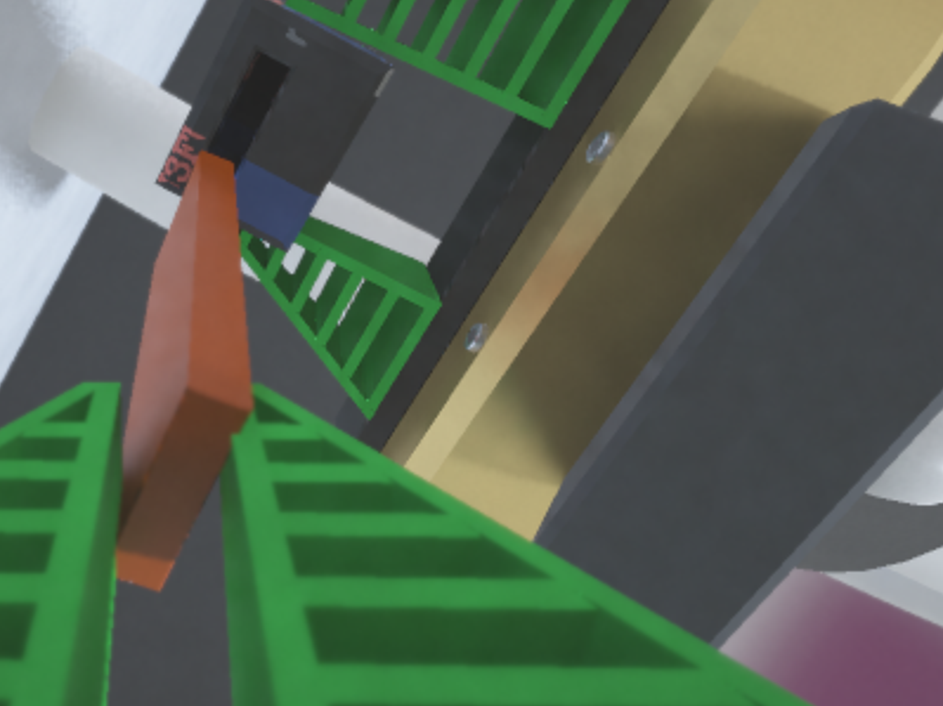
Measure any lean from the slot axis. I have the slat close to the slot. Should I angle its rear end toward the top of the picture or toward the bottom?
Top

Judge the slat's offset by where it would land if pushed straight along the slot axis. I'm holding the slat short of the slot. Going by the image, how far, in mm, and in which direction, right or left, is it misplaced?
7 mm, left

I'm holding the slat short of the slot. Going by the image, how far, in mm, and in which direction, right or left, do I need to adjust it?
7 mm, right

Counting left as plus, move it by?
-7 mm

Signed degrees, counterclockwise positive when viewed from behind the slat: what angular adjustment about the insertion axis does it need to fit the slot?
-5

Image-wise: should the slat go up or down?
Up

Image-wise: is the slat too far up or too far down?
Too far down

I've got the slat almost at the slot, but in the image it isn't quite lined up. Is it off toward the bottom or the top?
bottom

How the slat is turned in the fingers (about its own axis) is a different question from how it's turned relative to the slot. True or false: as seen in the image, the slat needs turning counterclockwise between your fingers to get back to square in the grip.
True

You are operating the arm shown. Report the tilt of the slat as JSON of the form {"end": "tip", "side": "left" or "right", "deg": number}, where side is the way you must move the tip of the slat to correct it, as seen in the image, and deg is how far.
{"end": "tip", "side": "right", "deg": 6}
